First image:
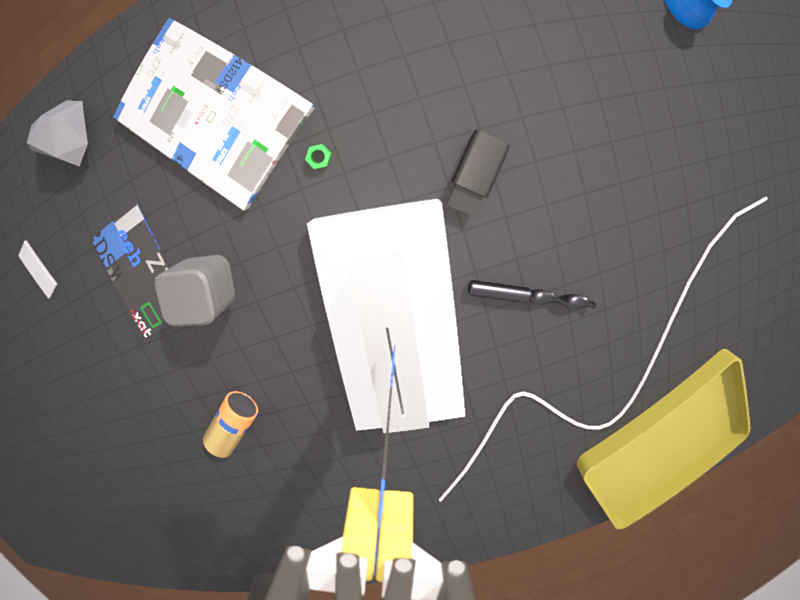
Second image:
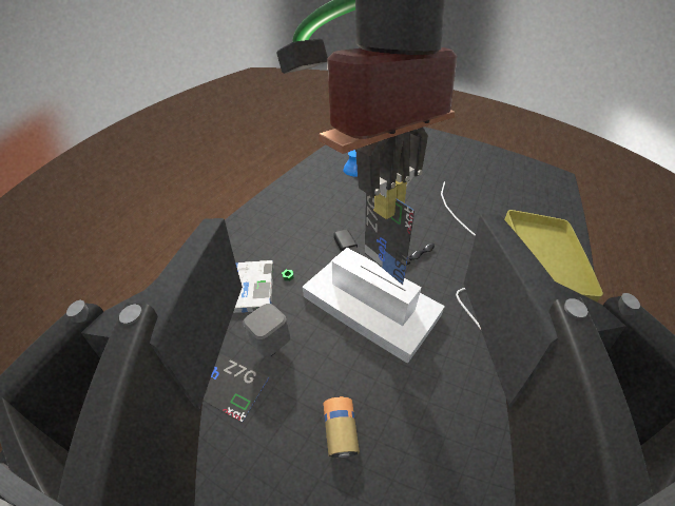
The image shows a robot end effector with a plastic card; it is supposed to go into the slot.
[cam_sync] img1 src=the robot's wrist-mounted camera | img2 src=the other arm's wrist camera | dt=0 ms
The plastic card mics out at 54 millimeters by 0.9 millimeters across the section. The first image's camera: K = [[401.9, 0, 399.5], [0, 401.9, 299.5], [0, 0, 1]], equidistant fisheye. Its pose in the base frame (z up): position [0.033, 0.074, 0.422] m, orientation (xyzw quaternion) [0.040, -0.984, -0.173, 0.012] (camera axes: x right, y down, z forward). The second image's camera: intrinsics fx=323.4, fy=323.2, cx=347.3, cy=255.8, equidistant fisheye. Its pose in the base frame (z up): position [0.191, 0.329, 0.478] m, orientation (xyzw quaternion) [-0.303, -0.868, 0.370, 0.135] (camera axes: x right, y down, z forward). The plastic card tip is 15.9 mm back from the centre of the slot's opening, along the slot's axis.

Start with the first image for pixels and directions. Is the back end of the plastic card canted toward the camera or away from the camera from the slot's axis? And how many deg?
0.1° toward

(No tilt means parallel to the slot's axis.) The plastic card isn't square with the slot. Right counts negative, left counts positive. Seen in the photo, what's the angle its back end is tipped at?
2.0°

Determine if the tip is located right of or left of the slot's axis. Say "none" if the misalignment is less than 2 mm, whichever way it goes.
left

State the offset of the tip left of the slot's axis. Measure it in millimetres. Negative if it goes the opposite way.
+2.5

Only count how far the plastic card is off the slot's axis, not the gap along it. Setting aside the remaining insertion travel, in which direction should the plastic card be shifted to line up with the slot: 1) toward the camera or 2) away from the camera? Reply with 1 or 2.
1

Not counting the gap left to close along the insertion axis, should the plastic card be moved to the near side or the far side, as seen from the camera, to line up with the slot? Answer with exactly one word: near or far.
near

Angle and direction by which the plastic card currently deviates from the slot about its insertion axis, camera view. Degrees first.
13.8° clockwise

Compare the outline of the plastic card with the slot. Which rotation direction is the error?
Clockwise
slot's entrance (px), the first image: [395, 374]
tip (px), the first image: [390, 393]
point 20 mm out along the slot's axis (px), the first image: [395, 395]
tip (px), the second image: [383, 268]
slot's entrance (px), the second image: [382, 278]
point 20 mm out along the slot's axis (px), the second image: [384, 263]
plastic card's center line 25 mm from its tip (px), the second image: [384, 250]
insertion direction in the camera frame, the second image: [-0.01, 0.72, 0.69]
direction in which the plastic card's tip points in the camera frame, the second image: [0.02, 0.71, 0.71]
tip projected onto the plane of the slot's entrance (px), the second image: [381, 279]
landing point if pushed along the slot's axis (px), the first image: [390, 376]

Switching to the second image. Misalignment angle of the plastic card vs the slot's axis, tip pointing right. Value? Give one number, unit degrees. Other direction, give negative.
+1.4

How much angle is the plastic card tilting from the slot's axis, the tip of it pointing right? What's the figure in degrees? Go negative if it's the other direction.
+1.4
